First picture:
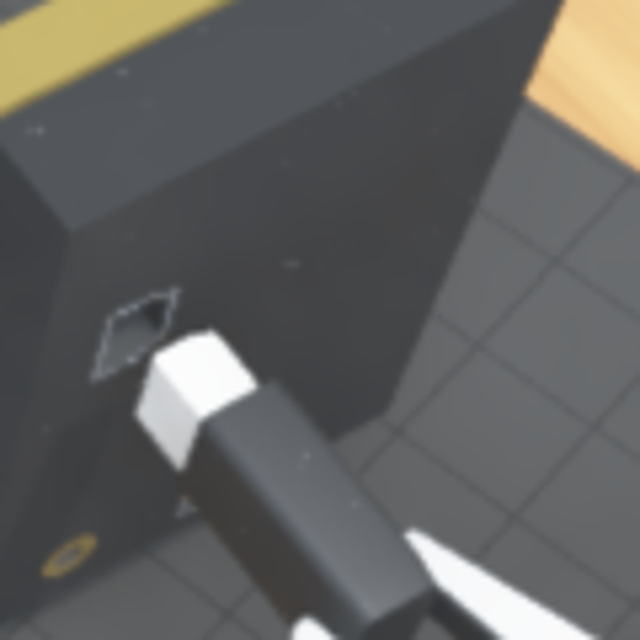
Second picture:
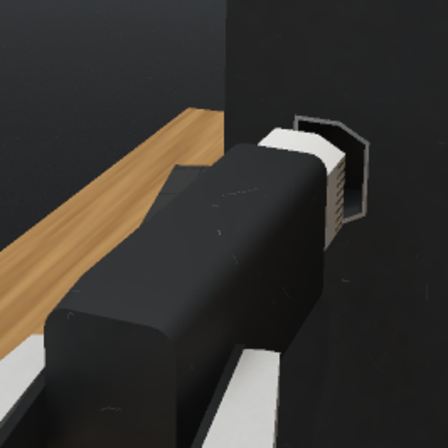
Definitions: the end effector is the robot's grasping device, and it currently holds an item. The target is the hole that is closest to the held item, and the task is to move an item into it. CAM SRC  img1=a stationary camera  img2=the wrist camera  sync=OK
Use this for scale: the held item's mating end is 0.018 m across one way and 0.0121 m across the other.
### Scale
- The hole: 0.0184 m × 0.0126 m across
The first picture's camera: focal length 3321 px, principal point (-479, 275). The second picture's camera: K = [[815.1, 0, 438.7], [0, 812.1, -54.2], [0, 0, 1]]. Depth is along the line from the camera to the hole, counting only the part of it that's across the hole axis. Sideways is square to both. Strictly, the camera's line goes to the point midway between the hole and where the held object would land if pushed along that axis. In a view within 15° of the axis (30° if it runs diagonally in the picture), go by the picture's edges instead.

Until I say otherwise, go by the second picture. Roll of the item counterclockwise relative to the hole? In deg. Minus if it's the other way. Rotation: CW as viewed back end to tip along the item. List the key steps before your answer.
Across its tip, its midline runs from (275, 178) to (344, 189)
Matched to the hole, that would run from (275, 178) to (344, 189)
So it's rolled about 0°
=> 0

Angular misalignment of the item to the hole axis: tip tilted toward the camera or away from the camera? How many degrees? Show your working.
If it were straight, the item would be seen about 33° from end-on
It's seen about 33° from end-on
Its back end leans 33 - 33 = 0°
=> 0 deg
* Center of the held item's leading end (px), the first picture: (175, 369)
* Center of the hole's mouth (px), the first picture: (135, 331)
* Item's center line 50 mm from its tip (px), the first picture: (370, 611)
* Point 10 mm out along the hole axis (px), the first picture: (172, 377)
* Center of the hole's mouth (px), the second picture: (329, 173)
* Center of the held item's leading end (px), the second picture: (309, 183)
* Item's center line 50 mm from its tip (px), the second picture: (135, 387)
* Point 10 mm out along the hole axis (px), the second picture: (309, 198)
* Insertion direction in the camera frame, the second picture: [0.21, -0.15, 0.96]
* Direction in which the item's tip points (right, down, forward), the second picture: [0.21, -0.15, 0.96]
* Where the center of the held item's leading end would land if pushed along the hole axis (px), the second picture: (330, 159)
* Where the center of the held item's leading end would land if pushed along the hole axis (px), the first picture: (138, 322)
